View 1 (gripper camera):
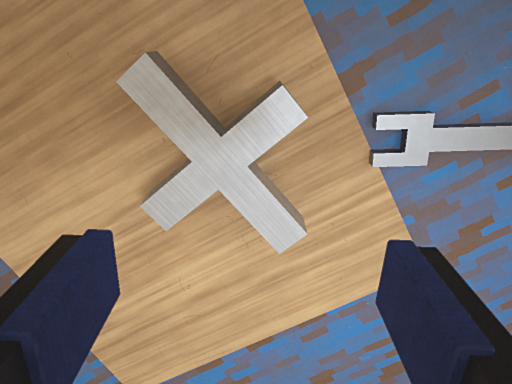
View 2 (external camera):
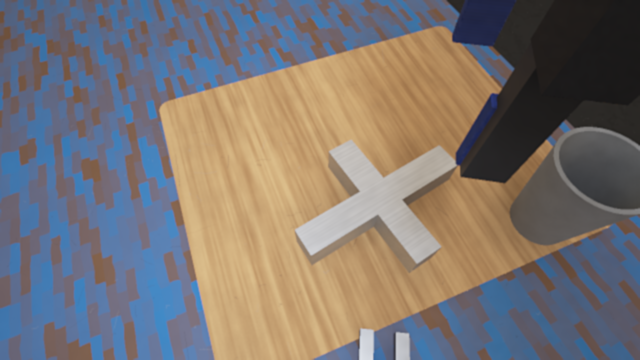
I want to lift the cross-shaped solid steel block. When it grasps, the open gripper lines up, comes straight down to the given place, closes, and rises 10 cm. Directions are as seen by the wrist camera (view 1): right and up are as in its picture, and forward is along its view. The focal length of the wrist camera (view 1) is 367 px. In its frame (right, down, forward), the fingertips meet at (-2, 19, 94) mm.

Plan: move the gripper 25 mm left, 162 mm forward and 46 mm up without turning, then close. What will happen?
It's held firmly, and lifts cleanly.

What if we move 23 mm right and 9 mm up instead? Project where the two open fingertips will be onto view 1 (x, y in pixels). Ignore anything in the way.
(209, 229) and (471, 238)

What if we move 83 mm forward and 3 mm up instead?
(182, 223) and (322, 227)

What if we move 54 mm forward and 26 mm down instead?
(167, 302) and (335, 308)
